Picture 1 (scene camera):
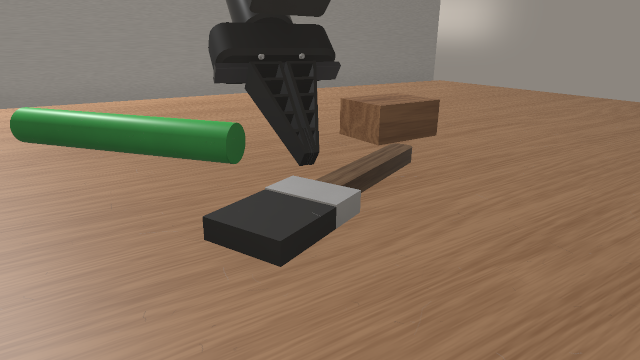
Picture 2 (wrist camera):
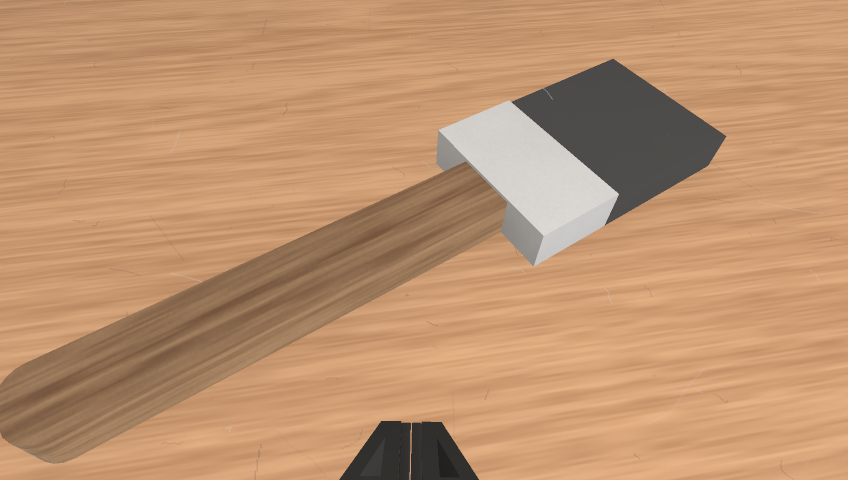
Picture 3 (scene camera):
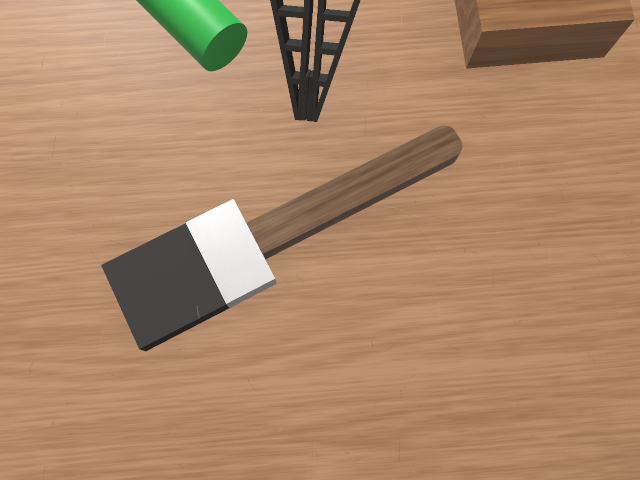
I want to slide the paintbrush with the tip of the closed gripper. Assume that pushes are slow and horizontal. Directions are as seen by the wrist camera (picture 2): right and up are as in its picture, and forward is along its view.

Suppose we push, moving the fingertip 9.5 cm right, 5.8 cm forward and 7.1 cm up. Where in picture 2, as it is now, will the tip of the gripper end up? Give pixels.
(727, 144)

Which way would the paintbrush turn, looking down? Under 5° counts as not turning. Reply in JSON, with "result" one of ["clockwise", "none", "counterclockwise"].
{"result": "none"}
